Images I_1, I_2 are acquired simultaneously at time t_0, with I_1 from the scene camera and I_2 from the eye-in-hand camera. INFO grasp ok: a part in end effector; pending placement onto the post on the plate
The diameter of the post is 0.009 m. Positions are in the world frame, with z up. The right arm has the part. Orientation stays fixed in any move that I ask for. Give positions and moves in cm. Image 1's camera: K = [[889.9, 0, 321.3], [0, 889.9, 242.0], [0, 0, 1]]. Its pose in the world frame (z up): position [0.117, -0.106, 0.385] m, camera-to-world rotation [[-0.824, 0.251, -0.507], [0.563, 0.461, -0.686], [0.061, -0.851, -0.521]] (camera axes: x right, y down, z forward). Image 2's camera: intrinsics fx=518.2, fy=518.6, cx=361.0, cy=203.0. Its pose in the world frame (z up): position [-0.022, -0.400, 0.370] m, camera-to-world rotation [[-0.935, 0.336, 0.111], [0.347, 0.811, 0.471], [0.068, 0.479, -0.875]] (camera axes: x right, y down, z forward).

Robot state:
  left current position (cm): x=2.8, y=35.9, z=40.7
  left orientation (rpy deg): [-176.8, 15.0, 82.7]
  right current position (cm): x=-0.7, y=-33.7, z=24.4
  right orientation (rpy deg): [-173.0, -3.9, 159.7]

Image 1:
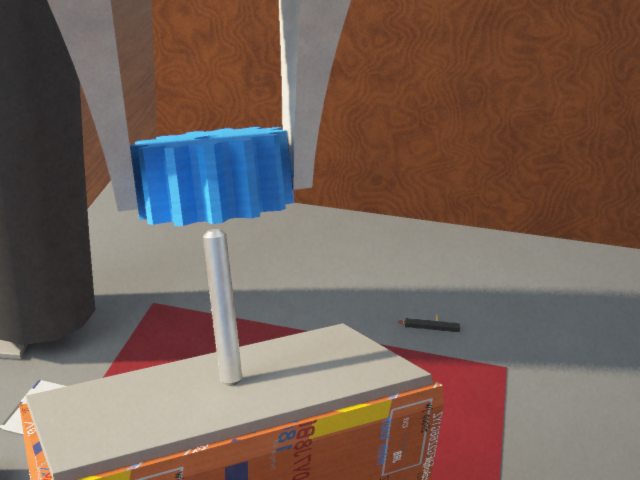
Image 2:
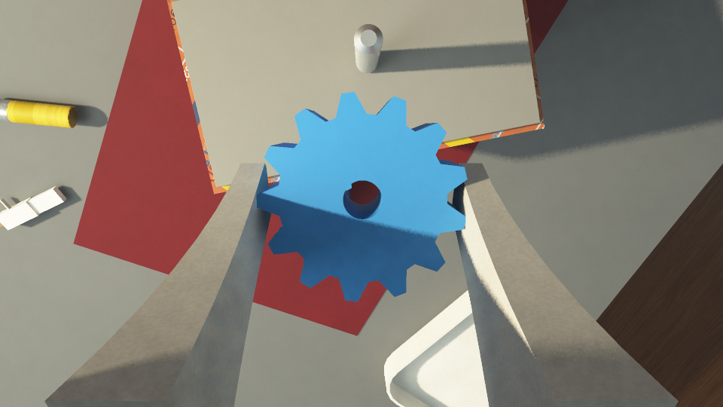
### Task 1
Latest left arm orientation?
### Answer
[-176.8, 15.0, 82.7]
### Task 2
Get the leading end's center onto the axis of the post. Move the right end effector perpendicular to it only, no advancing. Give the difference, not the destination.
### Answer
x=-1.7, y=-3.8, z=-1.5
